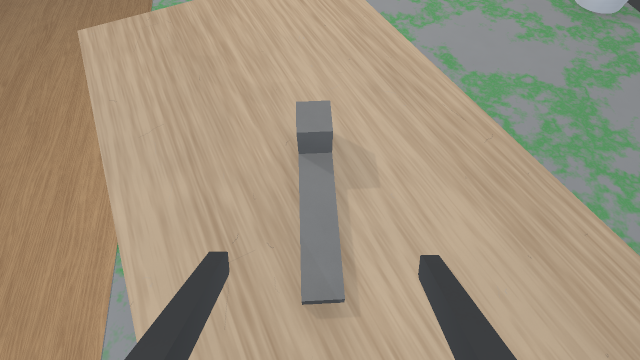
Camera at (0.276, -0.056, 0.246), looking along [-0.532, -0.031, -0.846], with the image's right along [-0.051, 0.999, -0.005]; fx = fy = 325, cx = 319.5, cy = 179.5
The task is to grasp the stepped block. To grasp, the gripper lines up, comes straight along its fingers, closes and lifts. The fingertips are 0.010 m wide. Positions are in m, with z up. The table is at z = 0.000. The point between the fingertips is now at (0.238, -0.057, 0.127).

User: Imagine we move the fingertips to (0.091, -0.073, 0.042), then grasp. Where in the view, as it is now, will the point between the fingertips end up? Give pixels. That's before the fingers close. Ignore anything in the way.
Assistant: (312, 122)

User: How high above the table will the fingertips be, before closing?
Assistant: 0.042 m

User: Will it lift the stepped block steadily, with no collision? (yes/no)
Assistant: yes

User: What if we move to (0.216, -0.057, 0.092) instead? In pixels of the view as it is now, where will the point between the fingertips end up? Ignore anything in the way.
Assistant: (325, 242)

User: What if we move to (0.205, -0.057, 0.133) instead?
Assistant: (327, 179)
